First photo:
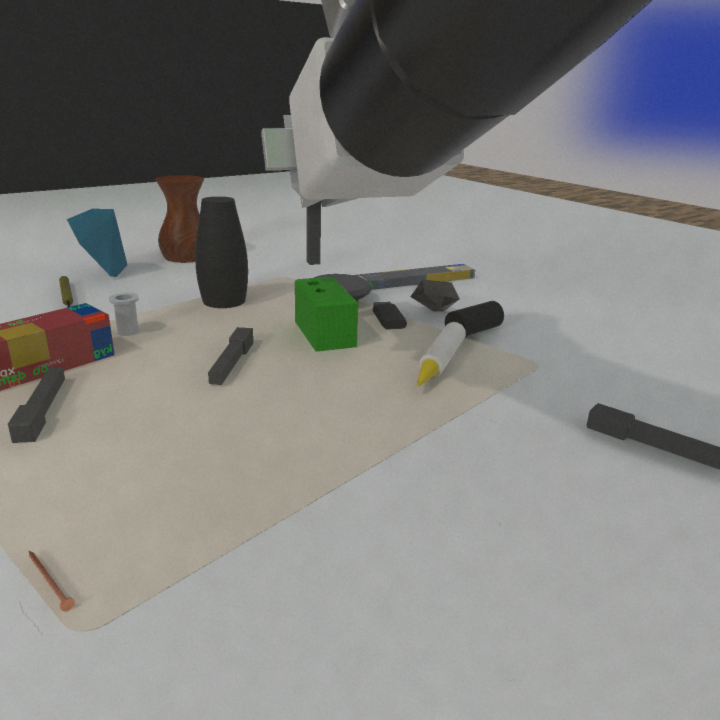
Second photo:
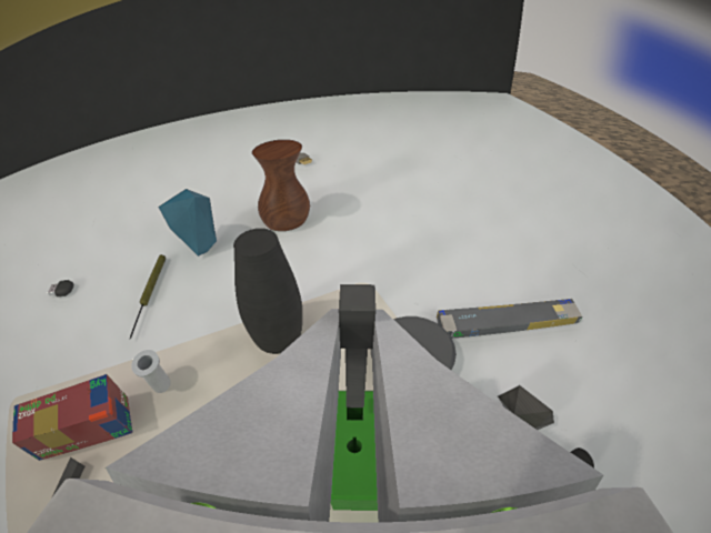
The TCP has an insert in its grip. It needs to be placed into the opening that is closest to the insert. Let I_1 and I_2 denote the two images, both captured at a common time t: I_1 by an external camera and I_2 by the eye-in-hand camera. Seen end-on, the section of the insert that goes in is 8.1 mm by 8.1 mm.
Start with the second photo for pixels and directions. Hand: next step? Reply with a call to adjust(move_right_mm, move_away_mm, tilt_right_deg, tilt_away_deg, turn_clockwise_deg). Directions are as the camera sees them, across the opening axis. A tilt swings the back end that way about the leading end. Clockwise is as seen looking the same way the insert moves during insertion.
adjust(0.0, 0.1, 0, 0, 0)
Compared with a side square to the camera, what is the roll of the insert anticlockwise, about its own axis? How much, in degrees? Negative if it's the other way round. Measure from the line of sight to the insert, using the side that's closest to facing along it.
0
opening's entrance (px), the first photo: (313, 283)
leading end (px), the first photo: (313, 263)
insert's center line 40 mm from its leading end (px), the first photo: (313, 207)
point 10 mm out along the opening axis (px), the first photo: (313, 269)
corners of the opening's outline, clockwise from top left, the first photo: (306, 281), (317, 280), (320, 284), (309, 285)
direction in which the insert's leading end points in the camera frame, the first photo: [-0.03, 0.91, 0.42]
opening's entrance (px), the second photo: (355, 412)
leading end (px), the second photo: (355, 399)
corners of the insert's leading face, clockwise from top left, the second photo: (346, 391), (364, 392), (364, 407), (346, 407)
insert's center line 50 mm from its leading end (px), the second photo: (356, 335)
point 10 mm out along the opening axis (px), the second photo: (355, 404)
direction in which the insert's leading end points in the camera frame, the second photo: [-0.01, 0.74, 0.67]
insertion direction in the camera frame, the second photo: [-0.01, 0.74, 0.67]
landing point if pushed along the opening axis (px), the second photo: (355, 412)
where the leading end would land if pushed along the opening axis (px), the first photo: (313, 283)
